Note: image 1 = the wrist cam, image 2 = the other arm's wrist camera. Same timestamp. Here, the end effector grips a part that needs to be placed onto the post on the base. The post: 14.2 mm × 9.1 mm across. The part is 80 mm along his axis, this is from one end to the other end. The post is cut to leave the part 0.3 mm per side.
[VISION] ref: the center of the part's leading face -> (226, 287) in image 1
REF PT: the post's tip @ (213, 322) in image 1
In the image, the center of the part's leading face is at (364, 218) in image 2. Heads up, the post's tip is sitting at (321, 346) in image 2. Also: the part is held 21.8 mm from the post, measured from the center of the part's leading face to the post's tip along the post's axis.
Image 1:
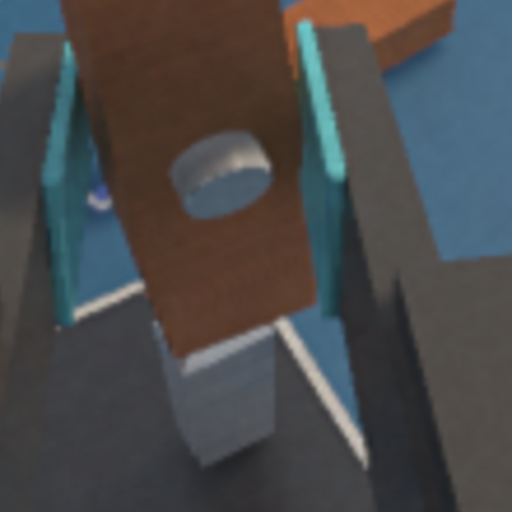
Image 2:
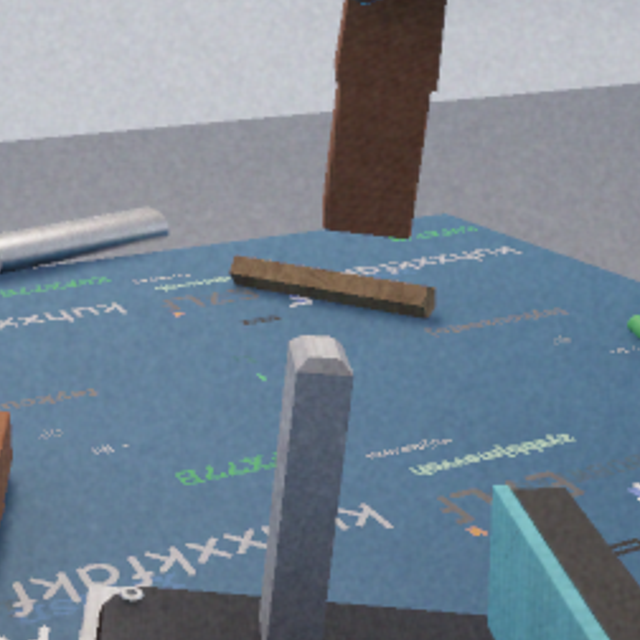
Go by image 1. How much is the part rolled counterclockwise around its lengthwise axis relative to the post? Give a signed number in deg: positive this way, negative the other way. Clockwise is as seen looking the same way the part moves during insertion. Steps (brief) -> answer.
Across its leading end, its midline runs from (154, 315) to (297, 258)
Matched to the post, that would run from (158, 321) to (294, 252)
So it's rolled about 6° clockwise
Answer: -6

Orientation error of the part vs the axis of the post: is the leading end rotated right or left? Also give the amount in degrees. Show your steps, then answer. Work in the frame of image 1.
Leading end at (226, 287)
50 mm back along its center line: (181, 78)
If it were straight, that would be at (208, 64)
The difference has a component of 27.9 px left
At about 11.59 px/mm, that's 27.9 / 11.59 = 2.4 mm
Its back end leans asin(2.4 / 50) = 3° that way, so its leading end points right
Answer: Right, 3 degrees

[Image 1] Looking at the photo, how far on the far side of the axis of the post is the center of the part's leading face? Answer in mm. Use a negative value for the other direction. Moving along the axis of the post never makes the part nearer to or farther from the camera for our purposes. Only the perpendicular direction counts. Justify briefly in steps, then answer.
Image 1: leading end at (226, 287), post at (213, 322)
Image 2: leading end at (364, 218), post at (321, 346)
Let g be the gap along the axis, d the offset away from image 1's camera, and s the offset to the right in image 1
s ≈ 2.1 mm
In image 1 it looks 4.2 mm out along the axis: 0.36 g + 0.93 d - 0.02 s = 4.2
In image 2 it looks 20.9 mm out along the axis: 0.95 g + 0.08 d + 0.32 s = 20.9
Solving: g = 21.6 mm, d = -3.8 mm
Answer: -3.8

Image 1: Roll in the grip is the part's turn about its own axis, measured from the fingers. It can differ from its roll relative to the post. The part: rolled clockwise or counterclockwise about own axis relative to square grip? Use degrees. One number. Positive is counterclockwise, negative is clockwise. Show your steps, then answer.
Across its leading end, its midline runs from (154, 315) to (297, 258)
Square in the fingers, that would run from (150, 291) to (303, 281)
So it's rolled about 20° counterclockwise
Answer: 20

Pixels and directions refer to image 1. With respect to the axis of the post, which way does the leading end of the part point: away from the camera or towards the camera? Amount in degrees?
Away, 1 degree

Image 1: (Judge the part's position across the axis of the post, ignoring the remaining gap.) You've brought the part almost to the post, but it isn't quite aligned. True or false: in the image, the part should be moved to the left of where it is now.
True

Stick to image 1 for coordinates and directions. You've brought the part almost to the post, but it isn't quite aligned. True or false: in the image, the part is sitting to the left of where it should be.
False
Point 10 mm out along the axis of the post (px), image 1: (210, 295)
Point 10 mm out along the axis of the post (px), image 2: (328, 287)
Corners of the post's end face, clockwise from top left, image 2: (303, 334), (333, 337), (341, 358), (309, 356)
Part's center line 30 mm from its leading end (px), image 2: (389, 30)
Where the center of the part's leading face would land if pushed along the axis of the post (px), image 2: (349, 347)
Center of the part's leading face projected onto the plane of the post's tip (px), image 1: (231, 347)

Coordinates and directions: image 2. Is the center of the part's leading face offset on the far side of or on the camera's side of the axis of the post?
Far side

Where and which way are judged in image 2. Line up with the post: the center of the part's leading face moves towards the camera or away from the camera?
Towards
